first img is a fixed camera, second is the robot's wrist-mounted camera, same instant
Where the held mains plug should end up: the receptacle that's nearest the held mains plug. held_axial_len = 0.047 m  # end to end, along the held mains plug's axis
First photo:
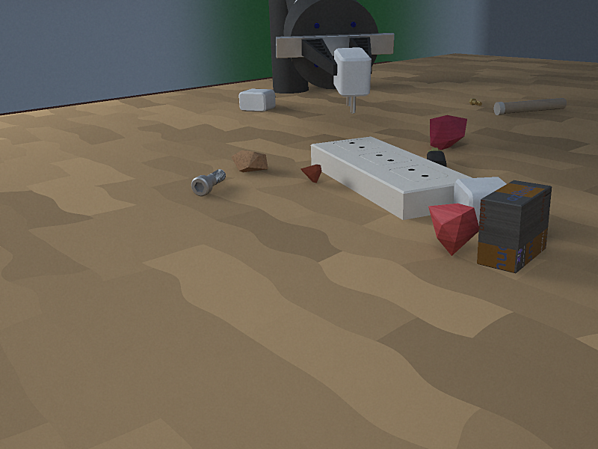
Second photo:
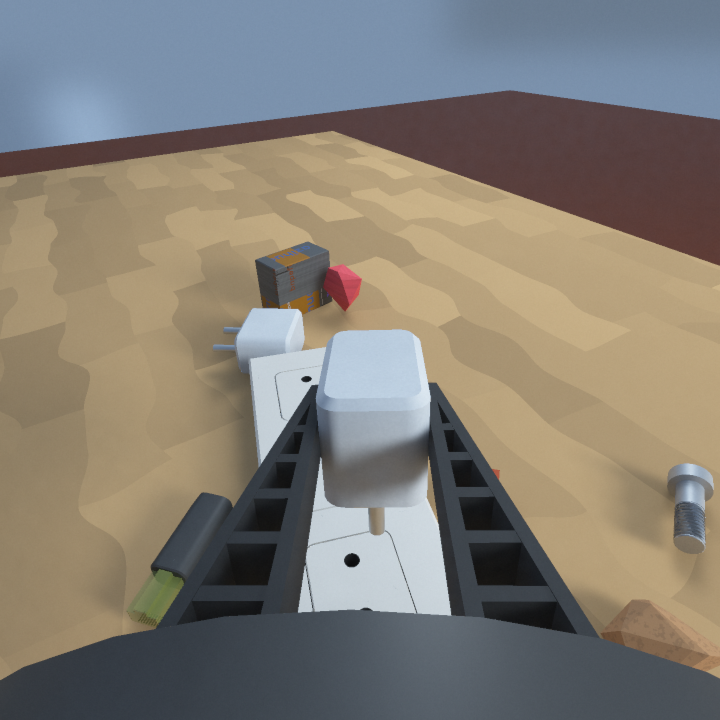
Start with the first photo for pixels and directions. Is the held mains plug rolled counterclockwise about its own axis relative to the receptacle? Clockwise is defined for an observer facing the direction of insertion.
no
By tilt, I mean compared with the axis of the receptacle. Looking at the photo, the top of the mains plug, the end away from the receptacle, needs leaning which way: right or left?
left
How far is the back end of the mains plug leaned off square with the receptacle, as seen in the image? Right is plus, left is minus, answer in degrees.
2°
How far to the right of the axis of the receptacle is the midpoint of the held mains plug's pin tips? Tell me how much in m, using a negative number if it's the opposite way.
-0.0048
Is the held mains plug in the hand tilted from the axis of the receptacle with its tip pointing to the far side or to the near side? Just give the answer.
far side
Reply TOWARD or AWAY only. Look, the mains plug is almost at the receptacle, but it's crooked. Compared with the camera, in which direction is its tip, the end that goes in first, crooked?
AWAY
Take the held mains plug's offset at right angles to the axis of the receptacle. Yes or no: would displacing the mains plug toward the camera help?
No
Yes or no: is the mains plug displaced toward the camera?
Yes
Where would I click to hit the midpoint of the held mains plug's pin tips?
[350, 109]
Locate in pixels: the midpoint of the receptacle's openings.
[356, 145]
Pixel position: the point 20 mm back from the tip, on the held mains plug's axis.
[351, 85]
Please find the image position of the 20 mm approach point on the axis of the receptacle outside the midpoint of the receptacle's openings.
[356, 122]
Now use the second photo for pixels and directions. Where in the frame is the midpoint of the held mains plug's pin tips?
[376, 505]
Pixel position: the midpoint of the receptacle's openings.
[358, 586]
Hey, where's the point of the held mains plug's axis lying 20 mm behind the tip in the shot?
[375, 449]
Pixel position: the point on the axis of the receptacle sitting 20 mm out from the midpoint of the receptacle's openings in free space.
[356, 549]
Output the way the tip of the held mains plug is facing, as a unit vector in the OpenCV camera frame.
[0.04, 0.89, 0.46]
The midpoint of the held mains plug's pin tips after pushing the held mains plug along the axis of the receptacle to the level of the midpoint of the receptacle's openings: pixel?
[377, 569]
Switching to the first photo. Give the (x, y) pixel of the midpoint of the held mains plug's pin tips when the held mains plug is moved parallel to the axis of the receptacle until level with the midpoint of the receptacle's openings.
[351, 147]
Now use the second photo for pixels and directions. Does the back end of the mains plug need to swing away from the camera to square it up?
No
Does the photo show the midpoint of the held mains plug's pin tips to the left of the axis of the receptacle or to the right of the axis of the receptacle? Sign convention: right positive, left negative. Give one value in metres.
0.0062
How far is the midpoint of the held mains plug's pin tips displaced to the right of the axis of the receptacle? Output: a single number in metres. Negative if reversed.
0.0062
